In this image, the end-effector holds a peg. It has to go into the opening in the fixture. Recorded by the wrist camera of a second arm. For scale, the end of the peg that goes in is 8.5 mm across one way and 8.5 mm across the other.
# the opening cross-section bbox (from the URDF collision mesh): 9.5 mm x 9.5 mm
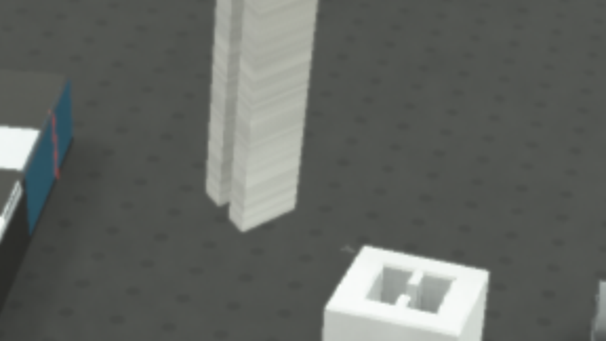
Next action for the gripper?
Swing the peg's tail end 3° left and 18° away from the camera, pivoting on its tip. Roll it 36° counterclockwise, as seen from its tail end. Shift the peg 21.5 mm right and 16.4 mm towards the camera. Then guide it straight in.
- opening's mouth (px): (409, 287)
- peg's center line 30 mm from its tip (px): (264, 31)
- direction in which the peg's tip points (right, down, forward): [-0.17, 0.62, 0.76]
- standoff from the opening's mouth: 2.0 mm
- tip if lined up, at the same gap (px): (410, 274)
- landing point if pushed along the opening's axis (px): (249, 215)
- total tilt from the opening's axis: 19°
